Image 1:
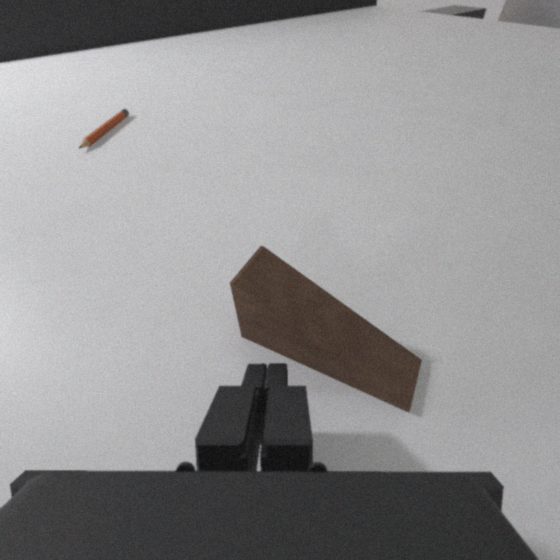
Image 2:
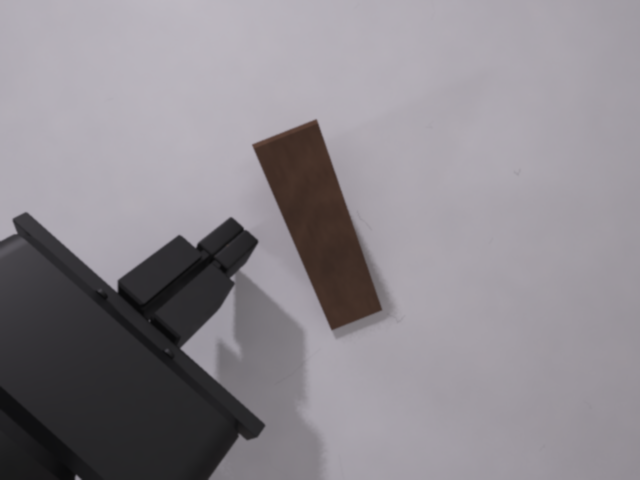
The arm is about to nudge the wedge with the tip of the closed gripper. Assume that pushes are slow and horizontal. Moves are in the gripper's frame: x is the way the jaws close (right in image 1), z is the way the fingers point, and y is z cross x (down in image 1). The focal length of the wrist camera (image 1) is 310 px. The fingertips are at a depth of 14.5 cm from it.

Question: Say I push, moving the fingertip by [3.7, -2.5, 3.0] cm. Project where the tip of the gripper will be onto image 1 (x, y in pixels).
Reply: [337, 319]

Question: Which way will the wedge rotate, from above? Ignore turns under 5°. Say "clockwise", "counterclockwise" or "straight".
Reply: counterclockwise

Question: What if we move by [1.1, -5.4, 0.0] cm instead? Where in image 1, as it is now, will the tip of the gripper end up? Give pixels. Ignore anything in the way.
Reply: [290, 272]

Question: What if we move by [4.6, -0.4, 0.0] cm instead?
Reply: [368, 379]
